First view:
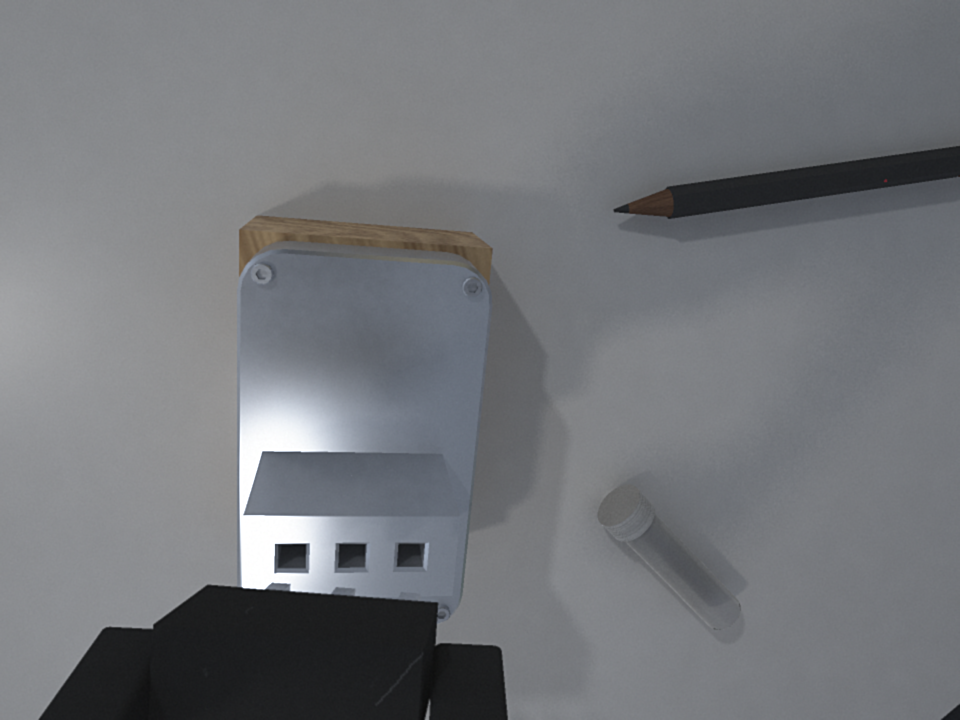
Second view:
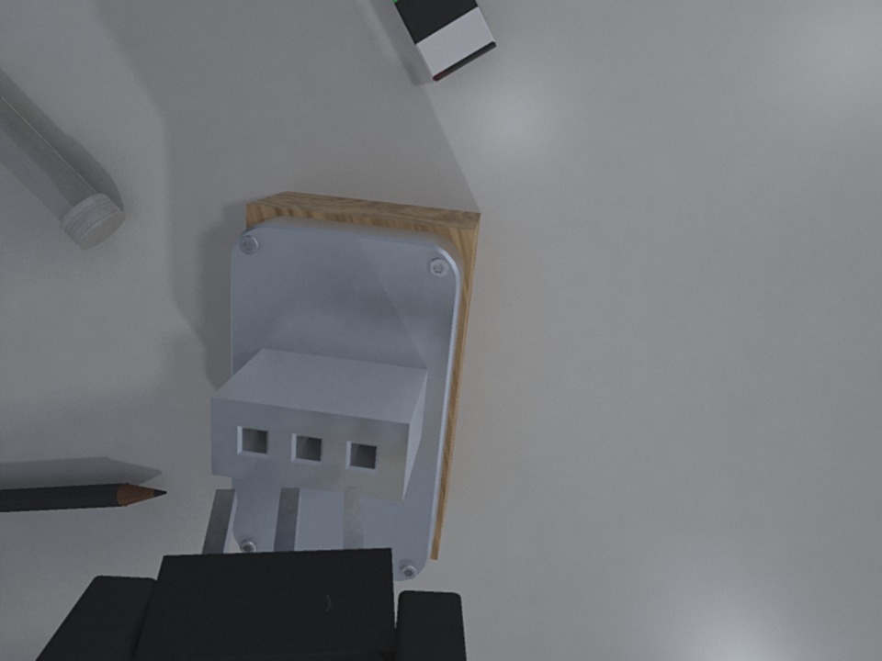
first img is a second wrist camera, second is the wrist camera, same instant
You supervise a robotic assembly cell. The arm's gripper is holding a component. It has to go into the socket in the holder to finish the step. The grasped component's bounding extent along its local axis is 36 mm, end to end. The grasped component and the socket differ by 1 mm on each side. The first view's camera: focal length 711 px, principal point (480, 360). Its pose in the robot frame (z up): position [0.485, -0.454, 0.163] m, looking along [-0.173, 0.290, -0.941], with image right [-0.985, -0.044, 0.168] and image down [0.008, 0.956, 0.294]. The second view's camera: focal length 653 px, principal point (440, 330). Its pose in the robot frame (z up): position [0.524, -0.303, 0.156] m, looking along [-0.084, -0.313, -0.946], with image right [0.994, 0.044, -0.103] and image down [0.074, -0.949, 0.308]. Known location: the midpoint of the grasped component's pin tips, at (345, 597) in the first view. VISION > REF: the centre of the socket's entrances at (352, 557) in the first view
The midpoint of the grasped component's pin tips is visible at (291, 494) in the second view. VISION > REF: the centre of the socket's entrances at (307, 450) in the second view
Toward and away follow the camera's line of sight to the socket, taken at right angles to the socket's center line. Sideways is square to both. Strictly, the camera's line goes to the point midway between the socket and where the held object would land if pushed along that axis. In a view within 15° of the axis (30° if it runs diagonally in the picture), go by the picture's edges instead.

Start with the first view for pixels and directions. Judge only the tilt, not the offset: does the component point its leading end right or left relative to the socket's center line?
Right

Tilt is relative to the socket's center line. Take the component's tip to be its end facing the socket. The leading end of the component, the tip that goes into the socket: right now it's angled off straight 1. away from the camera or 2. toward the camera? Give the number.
1

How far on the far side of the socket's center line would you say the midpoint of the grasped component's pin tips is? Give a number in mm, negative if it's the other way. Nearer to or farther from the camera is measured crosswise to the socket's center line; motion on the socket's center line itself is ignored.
-1.3

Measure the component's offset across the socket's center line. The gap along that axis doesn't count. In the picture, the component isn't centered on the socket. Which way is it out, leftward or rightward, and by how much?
Leftward, 1.3 mm

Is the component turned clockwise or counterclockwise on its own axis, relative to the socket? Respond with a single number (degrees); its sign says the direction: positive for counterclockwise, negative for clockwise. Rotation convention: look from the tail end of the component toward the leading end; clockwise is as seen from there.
1
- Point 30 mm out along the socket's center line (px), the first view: (352, 659)
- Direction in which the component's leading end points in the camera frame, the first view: [0.04, 0.01, 1.00]
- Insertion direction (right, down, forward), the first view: [-0.17, -0.29, 0.94]
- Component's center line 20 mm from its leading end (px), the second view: (281, 586)
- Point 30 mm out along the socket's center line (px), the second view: (255, 534)
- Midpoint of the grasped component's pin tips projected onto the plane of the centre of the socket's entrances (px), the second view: (313, 456)
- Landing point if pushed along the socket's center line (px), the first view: (345, 552)

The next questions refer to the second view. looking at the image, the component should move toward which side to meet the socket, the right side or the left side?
the left side

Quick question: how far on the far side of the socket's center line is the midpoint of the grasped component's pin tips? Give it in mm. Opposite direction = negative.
0.5
